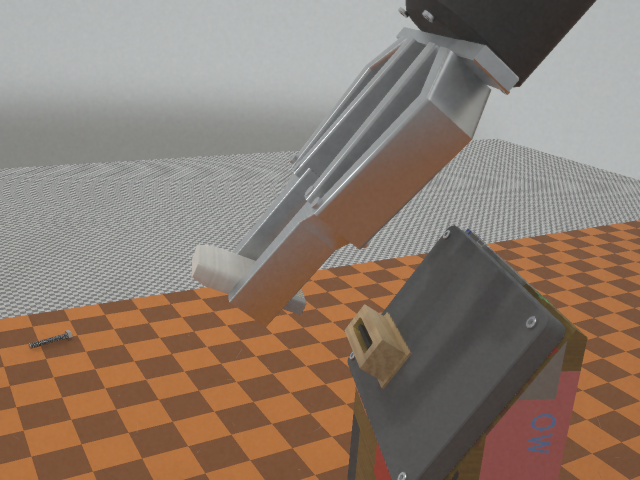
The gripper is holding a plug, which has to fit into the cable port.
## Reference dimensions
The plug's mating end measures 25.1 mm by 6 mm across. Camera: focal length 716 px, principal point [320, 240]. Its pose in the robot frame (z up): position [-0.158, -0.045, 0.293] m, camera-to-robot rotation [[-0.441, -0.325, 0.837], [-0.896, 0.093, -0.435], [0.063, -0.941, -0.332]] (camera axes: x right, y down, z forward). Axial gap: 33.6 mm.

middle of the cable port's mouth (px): [362, 334]
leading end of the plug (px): [299, 297]
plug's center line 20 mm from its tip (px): [255, 281]
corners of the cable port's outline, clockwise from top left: [360, 316], [373, 342], [364, 354], [352, 327]
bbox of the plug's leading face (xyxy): [293, 279, 306, 316]
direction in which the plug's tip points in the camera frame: [0.90, 0.34, 0.28]
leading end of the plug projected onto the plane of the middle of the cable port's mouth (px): [362, 334]
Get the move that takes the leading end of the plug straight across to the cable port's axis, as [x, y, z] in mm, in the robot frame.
[0.0, 0.0, -0.1]
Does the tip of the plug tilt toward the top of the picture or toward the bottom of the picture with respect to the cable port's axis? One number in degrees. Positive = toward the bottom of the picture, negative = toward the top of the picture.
-11
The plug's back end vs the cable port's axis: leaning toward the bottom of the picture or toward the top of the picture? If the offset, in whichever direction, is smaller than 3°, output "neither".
down
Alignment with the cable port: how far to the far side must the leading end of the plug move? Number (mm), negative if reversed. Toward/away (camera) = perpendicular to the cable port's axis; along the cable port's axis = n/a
0
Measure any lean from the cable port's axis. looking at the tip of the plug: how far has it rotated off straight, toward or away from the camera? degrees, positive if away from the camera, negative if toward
-3°
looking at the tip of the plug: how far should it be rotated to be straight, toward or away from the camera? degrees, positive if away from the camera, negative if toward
+3°
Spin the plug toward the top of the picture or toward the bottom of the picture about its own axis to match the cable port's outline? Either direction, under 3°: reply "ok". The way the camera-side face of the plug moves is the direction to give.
ok
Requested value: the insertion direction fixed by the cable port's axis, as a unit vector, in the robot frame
[-0.25, -0.81, -0.54]
